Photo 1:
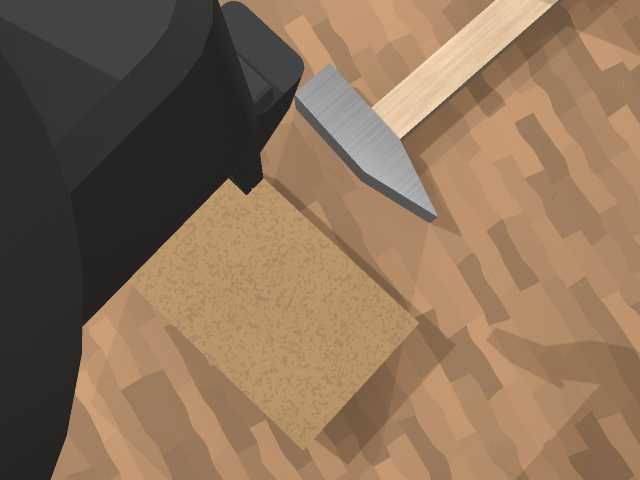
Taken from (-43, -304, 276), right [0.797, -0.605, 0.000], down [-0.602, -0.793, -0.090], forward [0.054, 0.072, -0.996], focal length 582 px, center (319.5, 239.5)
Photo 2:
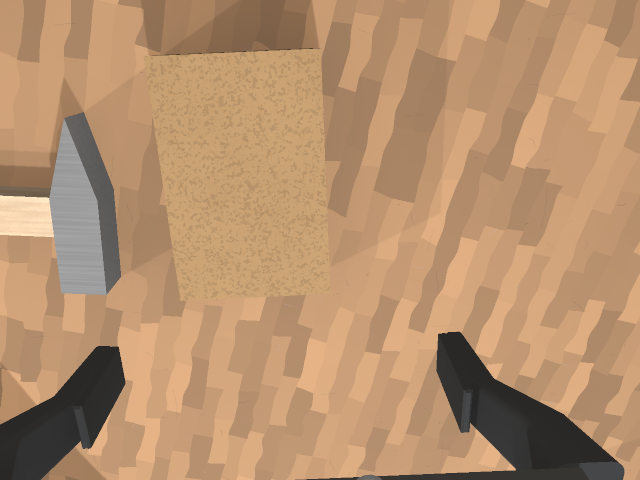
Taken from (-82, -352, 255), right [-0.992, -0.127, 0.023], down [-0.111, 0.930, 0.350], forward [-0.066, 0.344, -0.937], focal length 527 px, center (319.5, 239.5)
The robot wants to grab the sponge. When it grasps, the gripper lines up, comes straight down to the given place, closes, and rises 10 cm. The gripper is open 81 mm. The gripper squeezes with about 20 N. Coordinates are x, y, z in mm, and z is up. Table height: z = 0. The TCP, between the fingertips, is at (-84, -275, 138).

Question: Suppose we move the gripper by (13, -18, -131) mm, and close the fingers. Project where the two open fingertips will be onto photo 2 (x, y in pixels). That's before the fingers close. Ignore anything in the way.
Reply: (185, 171) and (354, 165)

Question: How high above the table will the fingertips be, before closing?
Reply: 6 mm

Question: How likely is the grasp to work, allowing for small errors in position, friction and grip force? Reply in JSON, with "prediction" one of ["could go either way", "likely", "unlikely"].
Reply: {"prediction": "unlikely"}
